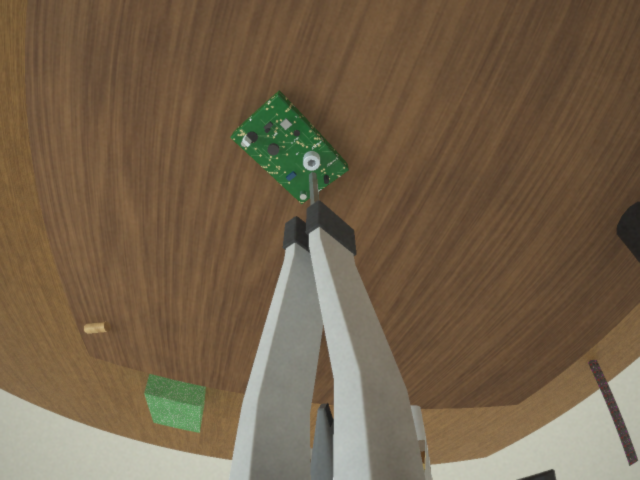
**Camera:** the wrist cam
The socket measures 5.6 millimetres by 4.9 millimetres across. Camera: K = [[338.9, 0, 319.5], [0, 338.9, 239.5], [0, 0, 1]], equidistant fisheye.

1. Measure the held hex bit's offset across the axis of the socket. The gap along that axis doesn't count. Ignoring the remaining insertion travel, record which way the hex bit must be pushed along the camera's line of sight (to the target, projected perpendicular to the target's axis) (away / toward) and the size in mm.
Toward, 3.7 mm
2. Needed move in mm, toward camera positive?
3.7 mm
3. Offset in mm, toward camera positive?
-3.7 mm
